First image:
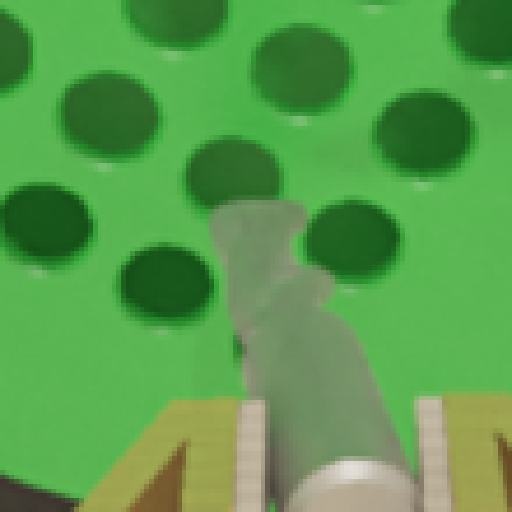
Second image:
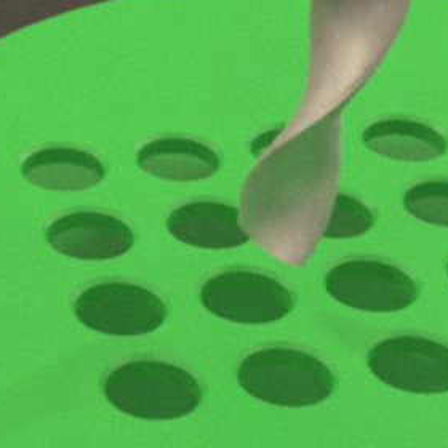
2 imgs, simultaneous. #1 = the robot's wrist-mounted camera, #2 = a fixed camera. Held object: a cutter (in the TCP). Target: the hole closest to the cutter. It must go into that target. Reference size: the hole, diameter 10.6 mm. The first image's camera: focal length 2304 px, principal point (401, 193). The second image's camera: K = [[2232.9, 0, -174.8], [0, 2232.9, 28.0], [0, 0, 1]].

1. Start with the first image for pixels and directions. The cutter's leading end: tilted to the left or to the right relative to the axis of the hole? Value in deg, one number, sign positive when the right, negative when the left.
-5

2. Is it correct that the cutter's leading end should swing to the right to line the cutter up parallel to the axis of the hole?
Yes

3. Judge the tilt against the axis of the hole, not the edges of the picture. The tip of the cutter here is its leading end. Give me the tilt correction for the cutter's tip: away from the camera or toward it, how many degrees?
Toward the camera, 13°

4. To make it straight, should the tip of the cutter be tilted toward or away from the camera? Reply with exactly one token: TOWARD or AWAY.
TOWARD
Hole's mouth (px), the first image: (233, 184)
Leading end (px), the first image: (258, 221)
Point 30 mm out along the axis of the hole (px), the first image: (224, 322)
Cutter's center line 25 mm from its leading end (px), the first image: (278, 286)
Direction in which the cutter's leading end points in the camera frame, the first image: [-0.14, -0.24, 0.96]
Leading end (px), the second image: (271, 242)
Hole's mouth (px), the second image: (246, 293)
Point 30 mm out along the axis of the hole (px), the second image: (266, 72)
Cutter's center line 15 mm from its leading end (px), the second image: (312, 129)
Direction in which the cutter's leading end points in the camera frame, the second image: [-0.22, 0.88, 0.43]
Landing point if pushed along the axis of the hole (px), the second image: (265, 304)
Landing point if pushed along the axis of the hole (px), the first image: (259, 183)
